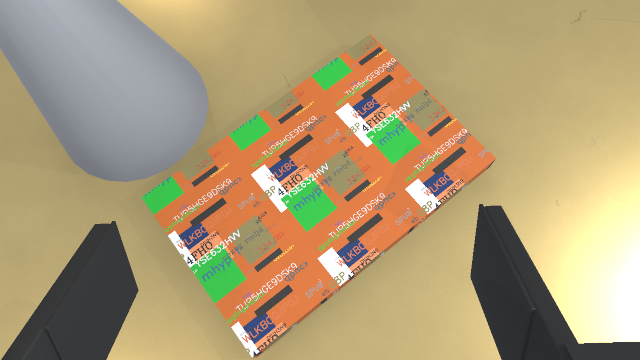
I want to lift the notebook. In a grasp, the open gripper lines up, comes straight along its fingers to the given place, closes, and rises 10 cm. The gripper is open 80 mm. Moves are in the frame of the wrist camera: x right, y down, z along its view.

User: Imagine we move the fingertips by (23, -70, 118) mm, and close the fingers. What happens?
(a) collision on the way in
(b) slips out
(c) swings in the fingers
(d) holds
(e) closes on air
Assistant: e

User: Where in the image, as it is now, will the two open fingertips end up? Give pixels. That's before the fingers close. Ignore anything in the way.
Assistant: (273, 69) and (443, 59)

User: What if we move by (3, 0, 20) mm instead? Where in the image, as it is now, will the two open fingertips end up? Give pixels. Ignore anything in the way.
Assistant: (166, 245) and (461, 232)

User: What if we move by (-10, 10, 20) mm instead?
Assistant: (118, 282) and (411, 270)
